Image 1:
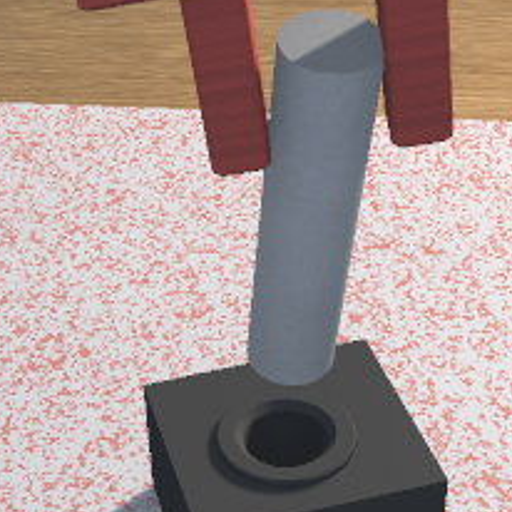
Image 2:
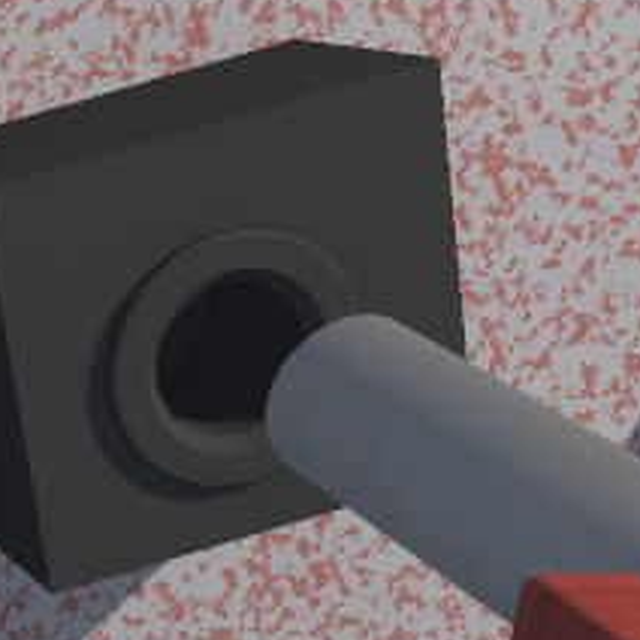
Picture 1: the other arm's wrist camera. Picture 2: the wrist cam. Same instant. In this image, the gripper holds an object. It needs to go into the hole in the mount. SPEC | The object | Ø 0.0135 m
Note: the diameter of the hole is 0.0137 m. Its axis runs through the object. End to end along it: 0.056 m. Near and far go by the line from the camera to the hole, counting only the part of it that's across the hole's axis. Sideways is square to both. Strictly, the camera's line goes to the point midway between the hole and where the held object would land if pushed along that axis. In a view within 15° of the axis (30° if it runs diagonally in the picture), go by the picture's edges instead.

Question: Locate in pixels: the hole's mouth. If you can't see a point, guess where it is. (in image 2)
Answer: (238, 362)
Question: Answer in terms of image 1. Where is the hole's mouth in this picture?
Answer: (285, 432)
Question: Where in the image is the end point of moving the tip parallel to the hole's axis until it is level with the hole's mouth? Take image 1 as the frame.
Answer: (290, 428)
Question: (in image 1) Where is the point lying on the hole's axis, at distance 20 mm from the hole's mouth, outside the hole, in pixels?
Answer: (285, 335)
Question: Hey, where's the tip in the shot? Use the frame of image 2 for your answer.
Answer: (345, 396)
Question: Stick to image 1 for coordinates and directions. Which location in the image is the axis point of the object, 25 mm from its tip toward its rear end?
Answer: (306, 231)
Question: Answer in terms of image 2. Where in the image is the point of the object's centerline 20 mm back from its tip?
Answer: (510, 501)
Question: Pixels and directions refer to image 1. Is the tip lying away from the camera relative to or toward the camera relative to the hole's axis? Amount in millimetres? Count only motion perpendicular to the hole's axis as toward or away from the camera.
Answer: Away, 1 mm
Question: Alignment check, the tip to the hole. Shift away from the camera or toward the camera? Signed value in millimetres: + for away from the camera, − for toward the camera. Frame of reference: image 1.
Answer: -1
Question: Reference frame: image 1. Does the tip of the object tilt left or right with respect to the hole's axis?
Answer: Left
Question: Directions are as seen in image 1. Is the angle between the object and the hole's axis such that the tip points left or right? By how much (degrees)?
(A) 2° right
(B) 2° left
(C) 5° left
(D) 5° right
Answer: C
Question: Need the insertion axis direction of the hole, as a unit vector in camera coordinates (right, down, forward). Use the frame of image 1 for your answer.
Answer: [0.08, 0.73, 0.68]
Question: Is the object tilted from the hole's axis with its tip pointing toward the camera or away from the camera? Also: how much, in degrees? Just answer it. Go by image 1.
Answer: Away, 8°
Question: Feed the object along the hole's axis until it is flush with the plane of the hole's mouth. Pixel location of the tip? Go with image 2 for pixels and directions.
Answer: (248, 353)
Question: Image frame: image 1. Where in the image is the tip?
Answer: (290, 352)
